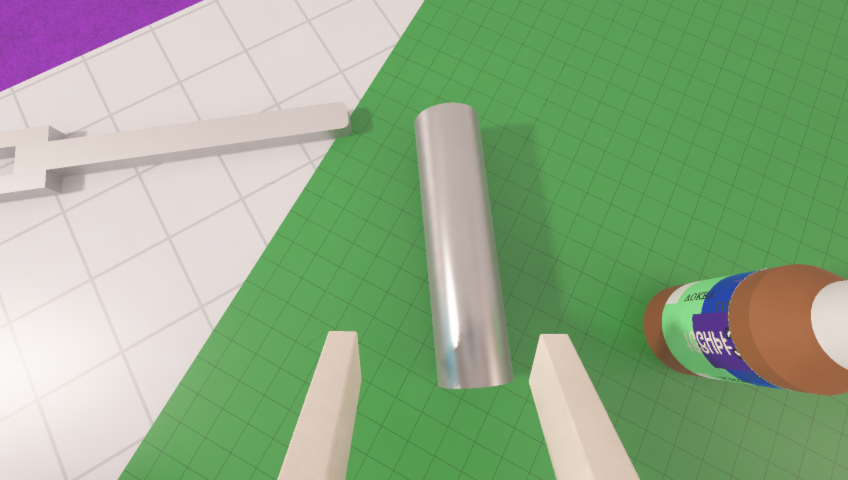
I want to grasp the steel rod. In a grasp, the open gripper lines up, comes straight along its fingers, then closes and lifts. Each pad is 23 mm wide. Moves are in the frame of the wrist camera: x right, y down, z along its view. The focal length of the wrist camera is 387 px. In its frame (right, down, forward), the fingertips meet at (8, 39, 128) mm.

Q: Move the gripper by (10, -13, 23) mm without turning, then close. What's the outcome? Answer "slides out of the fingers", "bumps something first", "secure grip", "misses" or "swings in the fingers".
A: misses

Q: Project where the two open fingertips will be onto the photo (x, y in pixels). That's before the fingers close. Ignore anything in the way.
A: (395, 304) and (543, 307)
